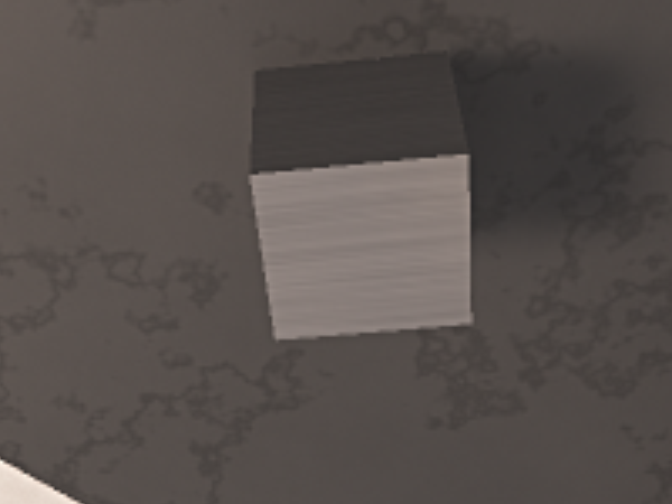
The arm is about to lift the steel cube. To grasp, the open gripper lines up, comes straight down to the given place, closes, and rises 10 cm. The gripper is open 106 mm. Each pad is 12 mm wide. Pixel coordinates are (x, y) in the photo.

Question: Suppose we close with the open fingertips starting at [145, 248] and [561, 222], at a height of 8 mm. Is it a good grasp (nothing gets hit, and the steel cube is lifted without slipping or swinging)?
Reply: Yes
